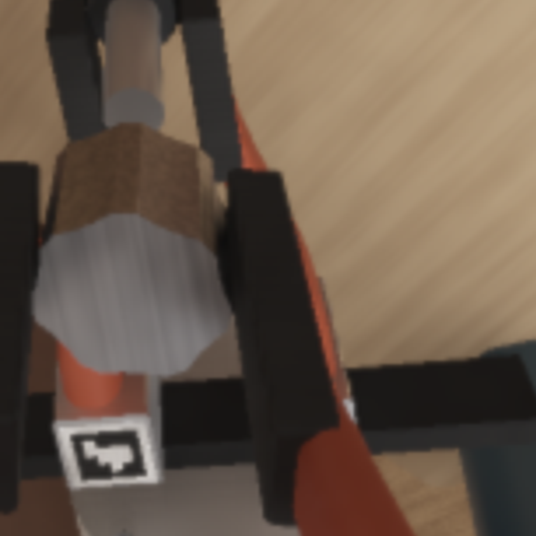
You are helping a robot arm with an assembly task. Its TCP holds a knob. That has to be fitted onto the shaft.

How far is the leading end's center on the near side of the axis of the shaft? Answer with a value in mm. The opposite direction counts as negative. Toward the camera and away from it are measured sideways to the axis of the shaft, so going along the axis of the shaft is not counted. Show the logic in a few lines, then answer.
Leading end at [135, 197], shaft at [133, 114]
Gap along the axis ≈ 12.5 mm
Pushed straight on, it lands at [134, 129]
Its miss has a component of 14.4 px to the far side
Scale that way ≈ 6.28 px/mm
Offset = 14.4 / 6.28 = 2.3 mm
Answer: -2.3

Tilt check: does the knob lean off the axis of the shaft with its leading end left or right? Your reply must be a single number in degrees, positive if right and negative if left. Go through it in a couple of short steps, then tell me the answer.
Leading end at [135, 197]
10 mm back along its center line: [131, 262]
If it were straight, that would be at [136, 263]
The difference has a component of 4.6 px left
At about 8.84 px/mm, that's 4.6 / 8.84 = 0.5 mm
Its tail end leans asin(0.5 / 10) = 3° that way, so its leading end points right
Answer: 3
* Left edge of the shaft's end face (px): [102, 114]
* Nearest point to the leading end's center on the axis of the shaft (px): [134, 182]
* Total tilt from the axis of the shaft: 3°
